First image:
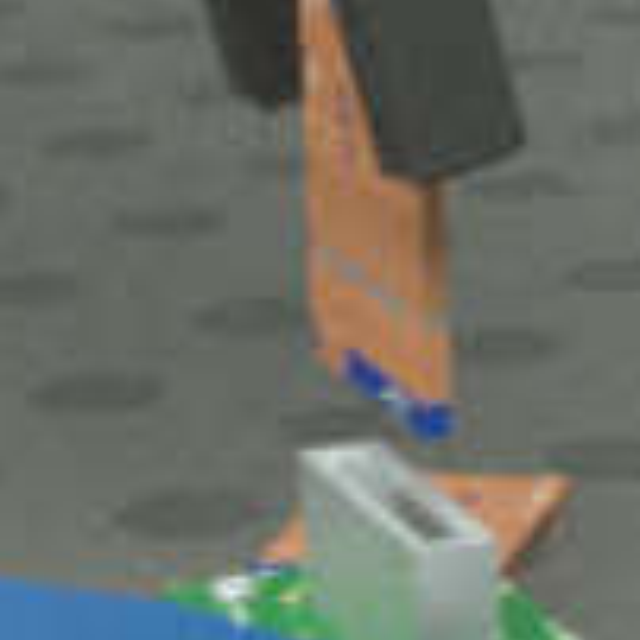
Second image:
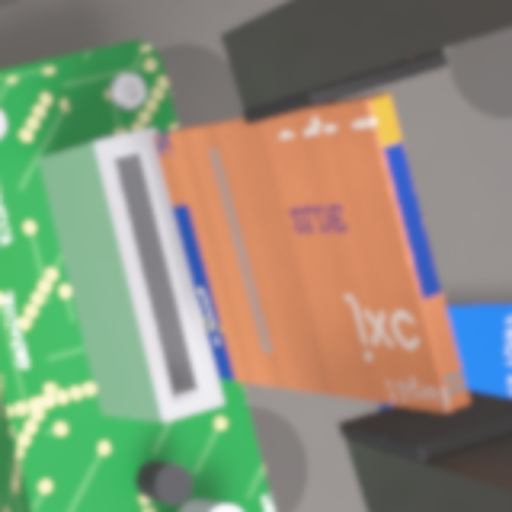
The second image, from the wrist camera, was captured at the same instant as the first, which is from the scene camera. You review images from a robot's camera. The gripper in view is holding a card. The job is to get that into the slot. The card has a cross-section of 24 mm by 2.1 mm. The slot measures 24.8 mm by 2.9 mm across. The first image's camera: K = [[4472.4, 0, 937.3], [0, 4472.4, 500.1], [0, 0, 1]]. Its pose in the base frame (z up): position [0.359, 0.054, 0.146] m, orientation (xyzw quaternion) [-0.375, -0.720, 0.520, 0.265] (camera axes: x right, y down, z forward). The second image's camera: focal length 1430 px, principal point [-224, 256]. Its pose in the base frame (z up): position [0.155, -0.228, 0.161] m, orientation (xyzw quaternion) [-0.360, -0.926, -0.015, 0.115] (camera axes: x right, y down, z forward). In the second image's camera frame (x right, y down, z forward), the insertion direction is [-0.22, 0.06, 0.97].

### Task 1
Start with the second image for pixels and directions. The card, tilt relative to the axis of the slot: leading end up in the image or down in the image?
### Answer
up
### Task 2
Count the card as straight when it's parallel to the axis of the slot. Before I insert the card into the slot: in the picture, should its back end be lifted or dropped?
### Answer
Lifted
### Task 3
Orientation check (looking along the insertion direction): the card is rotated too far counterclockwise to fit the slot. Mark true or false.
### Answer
True
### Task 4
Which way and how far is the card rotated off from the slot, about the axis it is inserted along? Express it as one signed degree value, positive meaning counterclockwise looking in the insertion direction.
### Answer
+3°
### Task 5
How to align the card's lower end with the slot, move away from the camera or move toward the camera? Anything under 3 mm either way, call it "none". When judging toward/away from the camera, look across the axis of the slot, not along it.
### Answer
none
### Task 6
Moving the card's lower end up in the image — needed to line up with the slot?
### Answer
no
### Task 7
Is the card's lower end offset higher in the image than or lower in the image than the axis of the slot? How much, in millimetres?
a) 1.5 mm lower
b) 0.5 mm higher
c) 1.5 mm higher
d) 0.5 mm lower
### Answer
c
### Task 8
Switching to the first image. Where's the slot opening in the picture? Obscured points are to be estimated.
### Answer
[395, 493]
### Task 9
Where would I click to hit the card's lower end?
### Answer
[380, 396]
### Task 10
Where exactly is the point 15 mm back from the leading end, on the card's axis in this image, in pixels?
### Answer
[375, 222]
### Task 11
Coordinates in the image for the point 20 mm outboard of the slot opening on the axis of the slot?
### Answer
[383, 260]
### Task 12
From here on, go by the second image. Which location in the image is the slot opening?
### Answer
[159, 273]
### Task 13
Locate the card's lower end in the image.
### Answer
[193, 254]
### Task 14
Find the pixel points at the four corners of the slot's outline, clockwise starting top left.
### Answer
[116, 157], [142, 151], [201, 389], [176, 396]
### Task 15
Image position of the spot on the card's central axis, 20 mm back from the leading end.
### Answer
[321, 253]
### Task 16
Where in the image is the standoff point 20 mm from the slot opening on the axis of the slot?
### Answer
[270, 263]
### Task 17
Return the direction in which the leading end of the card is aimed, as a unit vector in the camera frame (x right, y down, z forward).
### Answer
[-0.24, 0.00, 0.97]
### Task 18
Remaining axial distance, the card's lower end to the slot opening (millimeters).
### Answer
8.1 mm
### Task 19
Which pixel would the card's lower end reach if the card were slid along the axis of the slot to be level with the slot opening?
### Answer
[152, 259]
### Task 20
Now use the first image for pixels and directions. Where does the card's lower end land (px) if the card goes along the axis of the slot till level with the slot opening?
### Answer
[385, 489]
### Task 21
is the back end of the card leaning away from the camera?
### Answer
no
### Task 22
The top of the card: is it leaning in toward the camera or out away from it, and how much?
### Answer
In toward the camera, 3 degrees
